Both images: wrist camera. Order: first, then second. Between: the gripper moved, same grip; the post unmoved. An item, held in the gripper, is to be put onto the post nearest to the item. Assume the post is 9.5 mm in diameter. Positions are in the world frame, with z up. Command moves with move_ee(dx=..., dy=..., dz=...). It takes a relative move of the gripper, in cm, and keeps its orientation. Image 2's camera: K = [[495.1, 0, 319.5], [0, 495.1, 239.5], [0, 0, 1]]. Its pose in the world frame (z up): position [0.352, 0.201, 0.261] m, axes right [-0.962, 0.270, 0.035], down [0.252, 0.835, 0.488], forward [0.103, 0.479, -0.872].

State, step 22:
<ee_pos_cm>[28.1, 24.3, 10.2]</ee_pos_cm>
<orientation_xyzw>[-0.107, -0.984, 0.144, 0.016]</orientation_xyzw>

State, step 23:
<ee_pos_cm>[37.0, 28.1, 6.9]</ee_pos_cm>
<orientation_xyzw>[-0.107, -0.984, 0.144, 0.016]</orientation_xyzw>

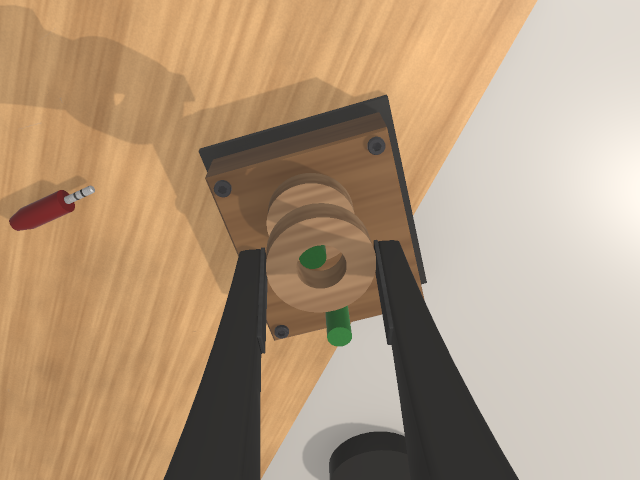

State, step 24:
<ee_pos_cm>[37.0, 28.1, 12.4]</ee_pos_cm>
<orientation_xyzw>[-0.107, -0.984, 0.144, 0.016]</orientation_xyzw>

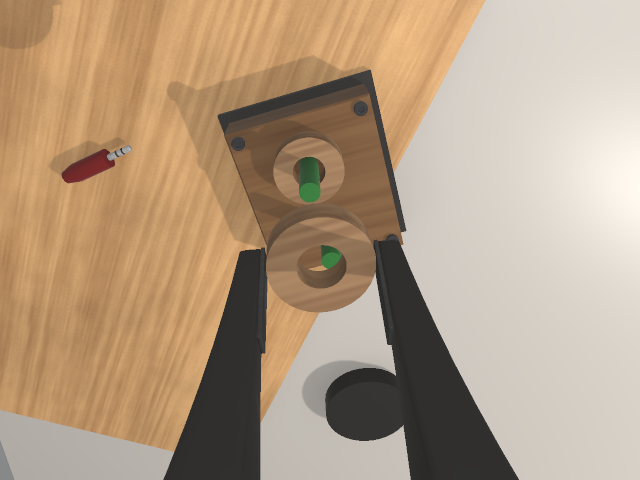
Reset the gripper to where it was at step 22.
move_ee(dx=-8.9, dy=-3.8, dz=-2.2)
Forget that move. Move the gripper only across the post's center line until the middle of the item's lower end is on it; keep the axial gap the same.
move_ee(dx=0.3, dy=0.5, dz=0.0)
